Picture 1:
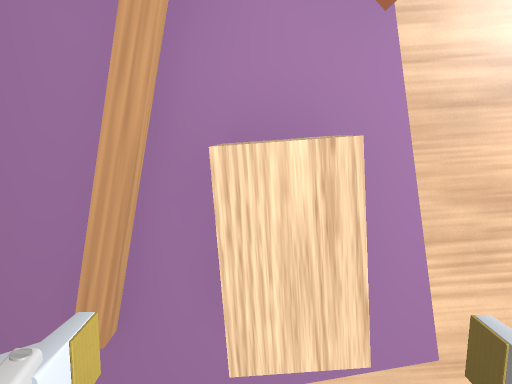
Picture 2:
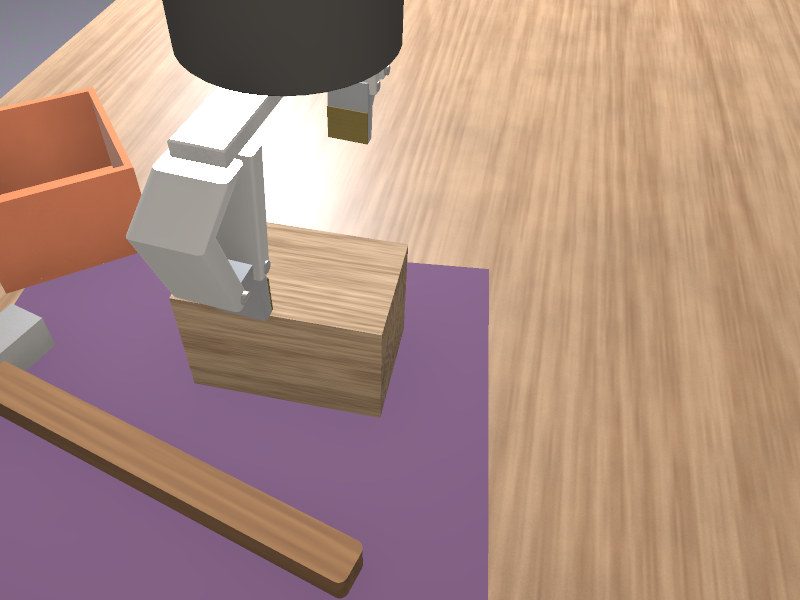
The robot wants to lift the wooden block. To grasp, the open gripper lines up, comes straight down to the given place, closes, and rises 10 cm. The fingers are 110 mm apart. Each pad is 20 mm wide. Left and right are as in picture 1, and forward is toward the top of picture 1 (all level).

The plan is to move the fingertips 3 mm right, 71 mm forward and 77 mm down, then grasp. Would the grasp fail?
Yes

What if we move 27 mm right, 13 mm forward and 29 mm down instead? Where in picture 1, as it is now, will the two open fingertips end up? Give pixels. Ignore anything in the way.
(202, 266) and (499, 269)

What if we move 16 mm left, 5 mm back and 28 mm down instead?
(85, 317) and (381, 319)

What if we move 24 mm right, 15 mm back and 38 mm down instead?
(200, 326) and (472, 328)
